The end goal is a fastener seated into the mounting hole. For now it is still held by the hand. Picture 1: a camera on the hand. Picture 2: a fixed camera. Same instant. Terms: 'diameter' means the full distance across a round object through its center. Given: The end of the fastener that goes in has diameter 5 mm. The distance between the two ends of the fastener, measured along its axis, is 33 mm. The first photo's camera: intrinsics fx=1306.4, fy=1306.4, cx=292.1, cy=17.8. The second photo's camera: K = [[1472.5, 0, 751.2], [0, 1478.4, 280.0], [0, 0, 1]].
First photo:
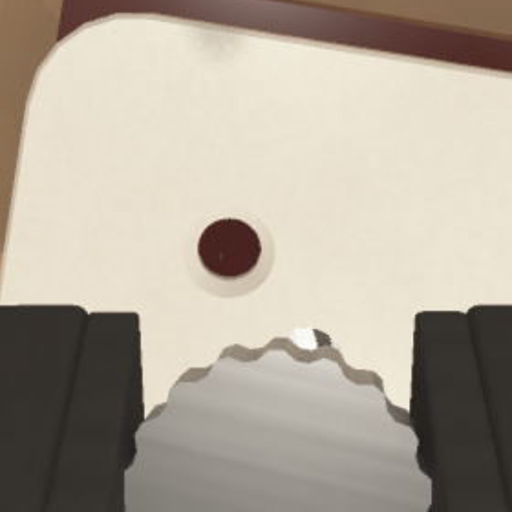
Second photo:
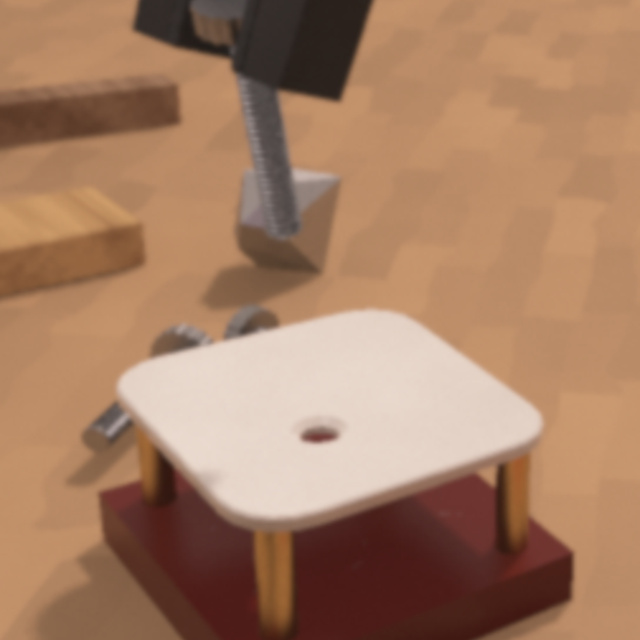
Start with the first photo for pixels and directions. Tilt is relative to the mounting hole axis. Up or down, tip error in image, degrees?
Down 10.6°

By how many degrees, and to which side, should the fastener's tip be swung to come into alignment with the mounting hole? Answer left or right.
3.5 degrees, left

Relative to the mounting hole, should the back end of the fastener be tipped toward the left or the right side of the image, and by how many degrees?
Toward the right side, 3.5 degrees

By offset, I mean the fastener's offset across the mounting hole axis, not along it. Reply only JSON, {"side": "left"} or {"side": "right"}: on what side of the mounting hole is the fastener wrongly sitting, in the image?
{"side": "right"}

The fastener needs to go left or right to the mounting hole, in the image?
Left
